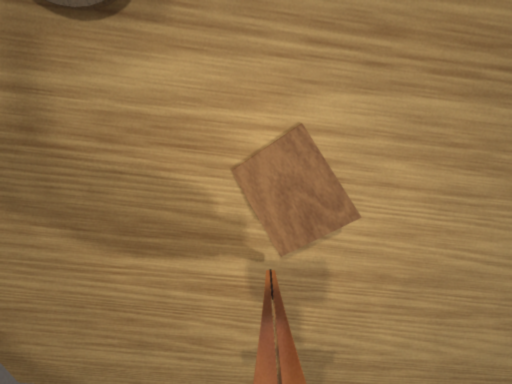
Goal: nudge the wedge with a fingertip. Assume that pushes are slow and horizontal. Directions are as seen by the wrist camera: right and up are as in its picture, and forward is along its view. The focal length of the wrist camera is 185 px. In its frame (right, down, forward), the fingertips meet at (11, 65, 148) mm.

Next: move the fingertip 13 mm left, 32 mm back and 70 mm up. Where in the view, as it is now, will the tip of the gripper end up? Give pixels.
(253, 184)

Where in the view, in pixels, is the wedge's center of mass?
(295, 197)

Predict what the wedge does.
It slides, and turns clockwise by about 20° (seen from above).

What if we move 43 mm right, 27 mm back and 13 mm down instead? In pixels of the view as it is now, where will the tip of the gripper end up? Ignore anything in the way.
(339, 310)

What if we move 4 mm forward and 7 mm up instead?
(269, 262)

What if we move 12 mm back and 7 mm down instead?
(271, 289)

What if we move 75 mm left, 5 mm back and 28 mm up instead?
(173, 240)
